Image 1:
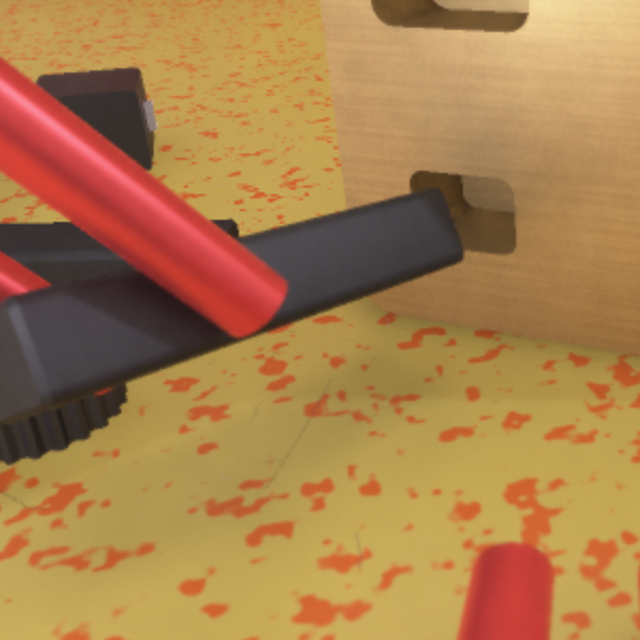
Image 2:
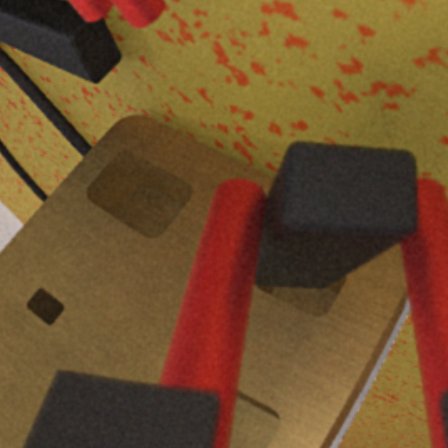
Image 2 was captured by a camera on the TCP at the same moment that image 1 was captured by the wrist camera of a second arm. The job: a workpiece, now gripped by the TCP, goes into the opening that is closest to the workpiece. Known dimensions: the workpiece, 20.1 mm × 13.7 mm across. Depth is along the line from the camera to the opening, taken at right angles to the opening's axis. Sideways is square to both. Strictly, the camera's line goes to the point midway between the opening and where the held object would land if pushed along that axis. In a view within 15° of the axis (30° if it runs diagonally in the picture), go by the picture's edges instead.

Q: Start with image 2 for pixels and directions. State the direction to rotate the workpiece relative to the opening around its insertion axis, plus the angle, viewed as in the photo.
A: clockwise, 28°
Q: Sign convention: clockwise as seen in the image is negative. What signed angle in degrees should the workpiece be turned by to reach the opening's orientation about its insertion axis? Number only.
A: -28
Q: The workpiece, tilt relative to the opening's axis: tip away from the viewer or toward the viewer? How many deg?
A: Away, 16°
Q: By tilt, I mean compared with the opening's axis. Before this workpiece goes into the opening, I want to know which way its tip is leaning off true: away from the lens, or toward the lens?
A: Away from the lens
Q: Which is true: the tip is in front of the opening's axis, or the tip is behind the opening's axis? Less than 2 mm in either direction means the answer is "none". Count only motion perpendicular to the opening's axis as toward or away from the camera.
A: none
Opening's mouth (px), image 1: [462, 213]
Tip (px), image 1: [421, 235]
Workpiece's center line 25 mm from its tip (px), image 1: [300, 273]
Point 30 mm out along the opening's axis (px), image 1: [380, 276]
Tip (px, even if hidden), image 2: [288, 261]
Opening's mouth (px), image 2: [300, 279]
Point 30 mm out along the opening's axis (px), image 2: [291, 233]
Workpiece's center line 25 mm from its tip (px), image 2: [305, 242]
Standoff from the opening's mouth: 17.1 mm
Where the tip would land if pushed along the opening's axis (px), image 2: [294, 285]
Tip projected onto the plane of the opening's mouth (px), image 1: [465, 202]
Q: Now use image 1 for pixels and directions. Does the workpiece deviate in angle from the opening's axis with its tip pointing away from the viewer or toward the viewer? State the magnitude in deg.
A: Toward, 11°
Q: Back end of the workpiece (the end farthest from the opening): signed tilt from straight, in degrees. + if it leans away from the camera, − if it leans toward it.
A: 11°
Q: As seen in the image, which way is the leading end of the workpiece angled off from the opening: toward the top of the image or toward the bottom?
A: bottom
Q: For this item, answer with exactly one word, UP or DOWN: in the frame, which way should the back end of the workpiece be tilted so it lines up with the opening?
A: DOWN
